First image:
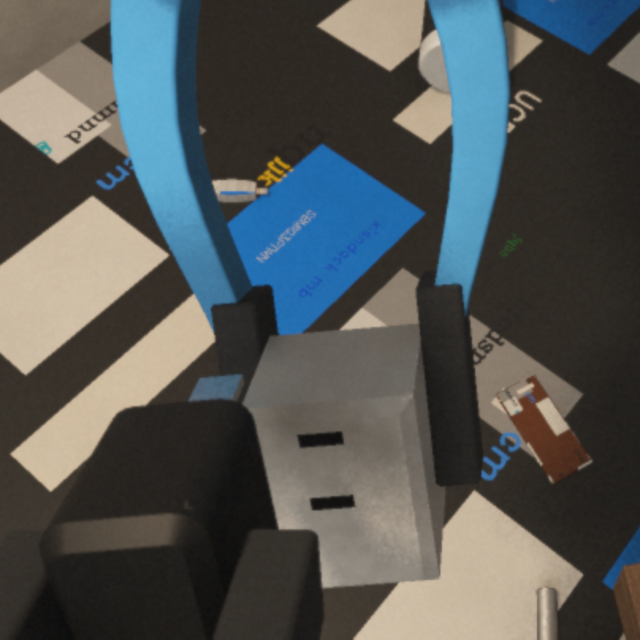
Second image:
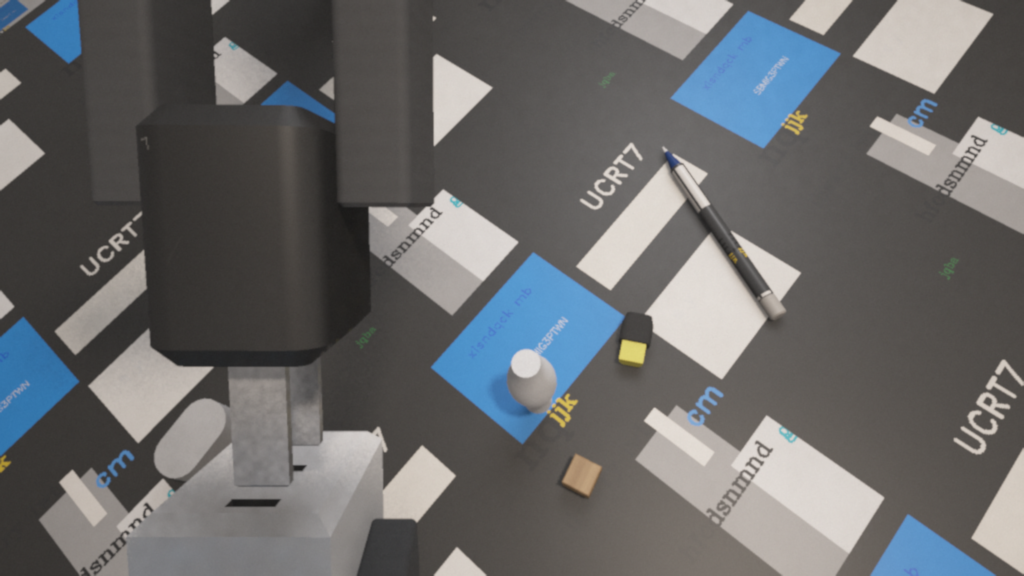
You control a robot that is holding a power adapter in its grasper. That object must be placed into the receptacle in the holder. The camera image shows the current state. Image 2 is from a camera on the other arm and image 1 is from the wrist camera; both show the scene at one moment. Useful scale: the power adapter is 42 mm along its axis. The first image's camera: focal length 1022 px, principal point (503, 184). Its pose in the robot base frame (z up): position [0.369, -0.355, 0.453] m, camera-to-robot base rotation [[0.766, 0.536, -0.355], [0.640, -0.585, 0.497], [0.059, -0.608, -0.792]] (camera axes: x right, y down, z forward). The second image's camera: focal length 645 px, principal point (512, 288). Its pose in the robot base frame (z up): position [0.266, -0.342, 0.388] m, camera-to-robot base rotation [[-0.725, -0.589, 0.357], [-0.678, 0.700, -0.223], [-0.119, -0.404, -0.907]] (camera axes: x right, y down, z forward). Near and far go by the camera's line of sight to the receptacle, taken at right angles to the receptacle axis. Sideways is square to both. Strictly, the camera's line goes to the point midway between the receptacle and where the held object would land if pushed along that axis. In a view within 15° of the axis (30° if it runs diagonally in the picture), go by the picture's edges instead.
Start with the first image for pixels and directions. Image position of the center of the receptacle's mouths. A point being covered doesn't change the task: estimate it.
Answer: (326, 471)
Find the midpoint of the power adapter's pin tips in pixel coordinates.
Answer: (231, 415)
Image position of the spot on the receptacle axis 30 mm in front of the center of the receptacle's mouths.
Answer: (293, 607)
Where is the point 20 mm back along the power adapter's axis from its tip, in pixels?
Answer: (194, 504)
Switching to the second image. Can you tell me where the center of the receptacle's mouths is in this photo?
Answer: (269, 484)
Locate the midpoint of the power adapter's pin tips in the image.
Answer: (282, 463)
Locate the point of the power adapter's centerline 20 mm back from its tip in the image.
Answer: (276, 305)
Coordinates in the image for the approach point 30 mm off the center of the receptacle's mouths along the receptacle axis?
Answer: (260, 296)
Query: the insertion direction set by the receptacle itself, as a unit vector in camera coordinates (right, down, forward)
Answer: [-0.01, 0.99, 0.13]
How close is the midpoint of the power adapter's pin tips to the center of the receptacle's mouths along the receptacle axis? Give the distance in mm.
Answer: 12 mm
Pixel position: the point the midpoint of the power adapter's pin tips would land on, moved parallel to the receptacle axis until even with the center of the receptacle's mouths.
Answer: (286, 551)
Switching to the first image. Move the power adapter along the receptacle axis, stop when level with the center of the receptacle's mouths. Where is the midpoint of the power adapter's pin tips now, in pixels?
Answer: (248, 373)
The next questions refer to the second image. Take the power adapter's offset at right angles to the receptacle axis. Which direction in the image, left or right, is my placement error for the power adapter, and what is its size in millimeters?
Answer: Right, 2 mm
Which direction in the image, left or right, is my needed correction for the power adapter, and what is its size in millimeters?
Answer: Left, 2 mm
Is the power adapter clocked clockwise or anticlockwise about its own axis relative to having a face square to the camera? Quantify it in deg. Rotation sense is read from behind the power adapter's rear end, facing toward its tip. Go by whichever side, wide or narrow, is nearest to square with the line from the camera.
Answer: clockwise, 19.1°
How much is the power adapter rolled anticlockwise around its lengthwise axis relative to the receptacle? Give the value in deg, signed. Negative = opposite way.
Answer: 0.5
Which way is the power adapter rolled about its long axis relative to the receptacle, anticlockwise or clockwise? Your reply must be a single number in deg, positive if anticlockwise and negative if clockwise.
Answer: 0.5
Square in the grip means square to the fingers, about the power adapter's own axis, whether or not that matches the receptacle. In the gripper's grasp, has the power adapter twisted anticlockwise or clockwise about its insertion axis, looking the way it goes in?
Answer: Anticlockwise
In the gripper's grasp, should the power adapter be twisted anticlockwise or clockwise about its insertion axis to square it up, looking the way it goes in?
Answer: Clockwise
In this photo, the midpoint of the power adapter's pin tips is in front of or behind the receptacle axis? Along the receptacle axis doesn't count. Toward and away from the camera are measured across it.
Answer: in front
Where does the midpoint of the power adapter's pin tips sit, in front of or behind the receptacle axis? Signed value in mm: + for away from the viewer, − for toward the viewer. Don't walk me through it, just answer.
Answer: -22
